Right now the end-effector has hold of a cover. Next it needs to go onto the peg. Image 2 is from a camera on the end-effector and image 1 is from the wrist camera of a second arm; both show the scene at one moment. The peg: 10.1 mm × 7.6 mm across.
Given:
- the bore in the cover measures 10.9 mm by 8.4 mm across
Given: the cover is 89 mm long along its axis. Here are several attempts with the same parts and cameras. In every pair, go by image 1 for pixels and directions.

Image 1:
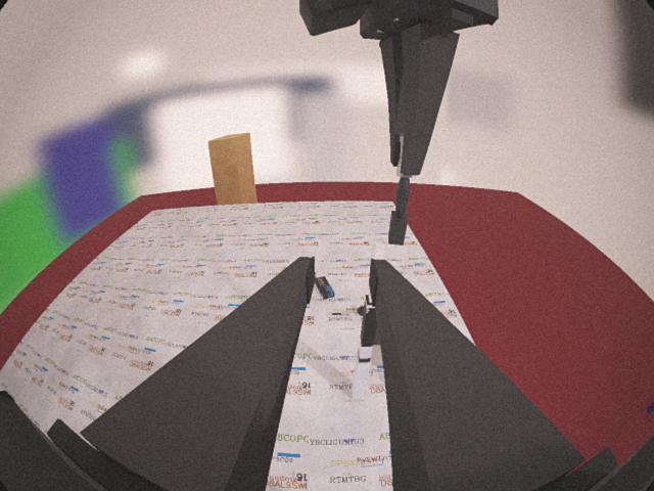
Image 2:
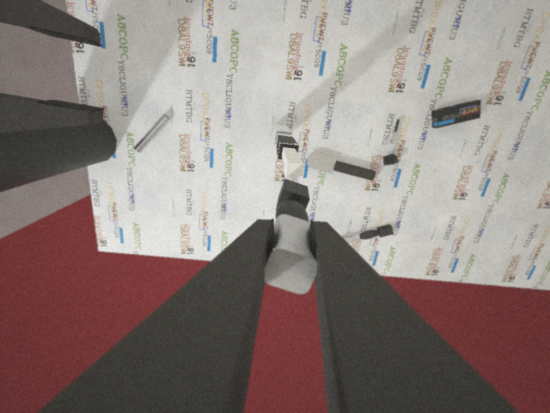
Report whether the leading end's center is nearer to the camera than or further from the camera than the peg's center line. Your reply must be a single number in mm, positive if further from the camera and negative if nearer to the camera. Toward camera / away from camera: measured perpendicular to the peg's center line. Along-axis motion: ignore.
4.2
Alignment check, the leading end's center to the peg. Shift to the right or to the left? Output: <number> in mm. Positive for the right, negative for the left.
-13.3
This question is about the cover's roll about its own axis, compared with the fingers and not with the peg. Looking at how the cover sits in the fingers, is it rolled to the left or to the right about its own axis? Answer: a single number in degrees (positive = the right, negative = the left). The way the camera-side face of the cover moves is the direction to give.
-18

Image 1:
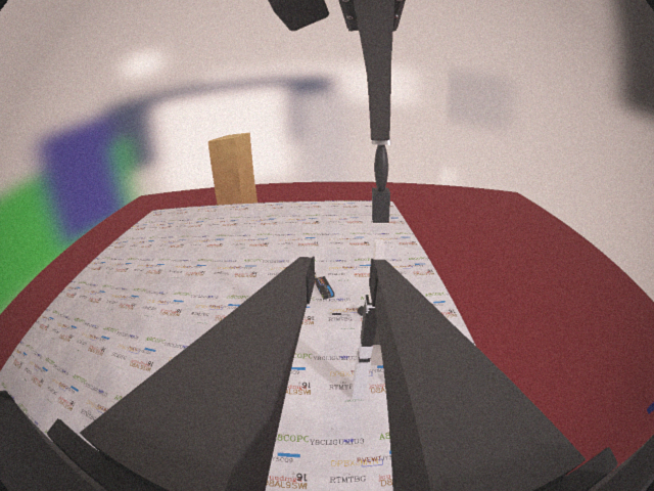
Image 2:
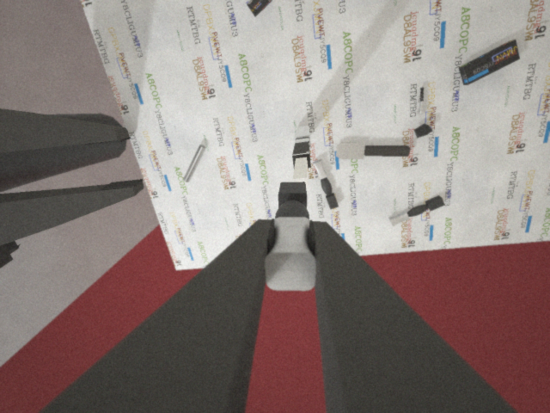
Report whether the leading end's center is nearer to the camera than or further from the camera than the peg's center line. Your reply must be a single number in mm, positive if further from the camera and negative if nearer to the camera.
-4.4
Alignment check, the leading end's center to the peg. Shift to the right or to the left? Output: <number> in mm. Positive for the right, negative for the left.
1.5
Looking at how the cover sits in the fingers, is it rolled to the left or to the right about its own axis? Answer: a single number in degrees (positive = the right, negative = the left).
3
